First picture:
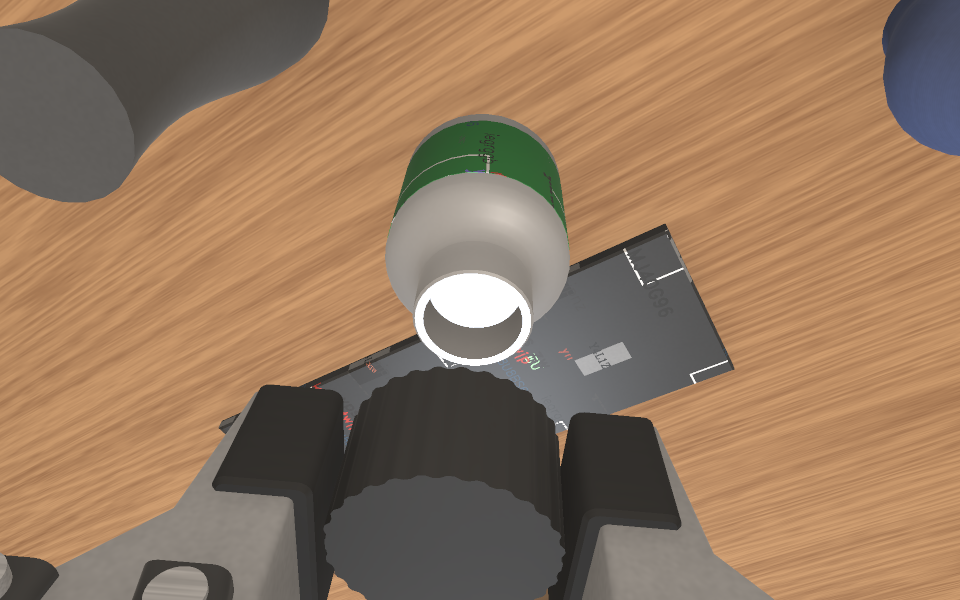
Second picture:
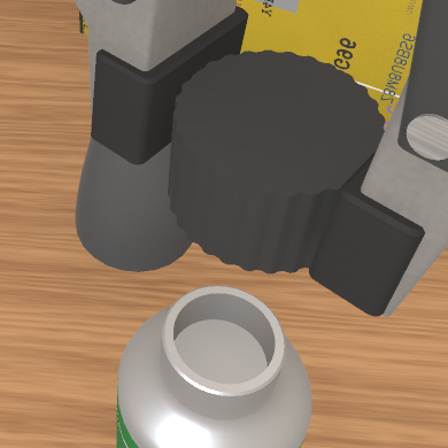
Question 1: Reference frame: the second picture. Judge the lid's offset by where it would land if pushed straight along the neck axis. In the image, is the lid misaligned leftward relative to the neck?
No
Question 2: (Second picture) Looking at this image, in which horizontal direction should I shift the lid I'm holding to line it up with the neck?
To the left.
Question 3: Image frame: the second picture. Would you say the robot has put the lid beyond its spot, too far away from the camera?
Yes
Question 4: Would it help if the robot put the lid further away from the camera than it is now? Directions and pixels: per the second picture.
No
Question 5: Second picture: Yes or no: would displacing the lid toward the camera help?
Yes
